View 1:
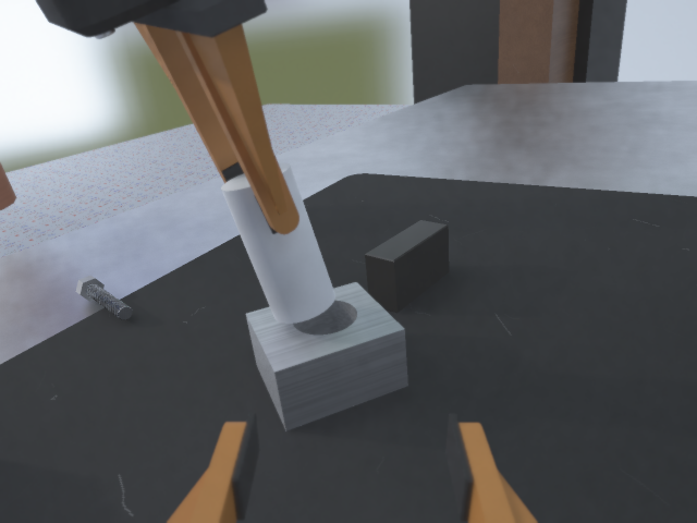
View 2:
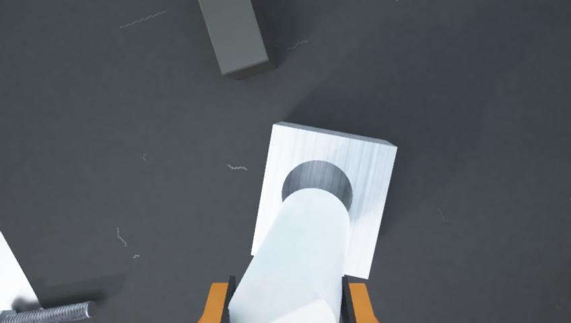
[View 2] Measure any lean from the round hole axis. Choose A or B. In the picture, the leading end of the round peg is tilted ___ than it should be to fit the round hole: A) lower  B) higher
B

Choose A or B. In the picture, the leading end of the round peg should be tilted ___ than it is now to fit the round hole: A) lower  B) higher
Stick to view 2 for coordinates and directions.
A

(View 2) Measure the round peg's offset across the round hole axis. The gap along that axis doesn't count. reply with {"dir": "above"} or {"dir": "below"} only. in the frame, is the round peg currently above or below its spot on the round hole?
{"dir": "below"}

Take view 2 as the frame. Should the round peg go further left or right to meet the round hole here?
right

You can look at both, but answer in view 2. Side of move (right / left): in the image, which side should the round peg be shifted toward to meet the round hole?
Right

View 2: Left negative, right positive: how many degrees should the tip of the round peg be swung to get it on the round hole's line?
-6°

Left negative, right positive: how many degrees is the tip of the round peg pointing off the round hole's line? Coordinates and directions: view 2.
6°

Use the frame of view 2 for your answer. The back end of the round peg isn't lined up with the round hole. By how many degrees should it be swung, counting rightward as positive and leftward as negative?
+6°
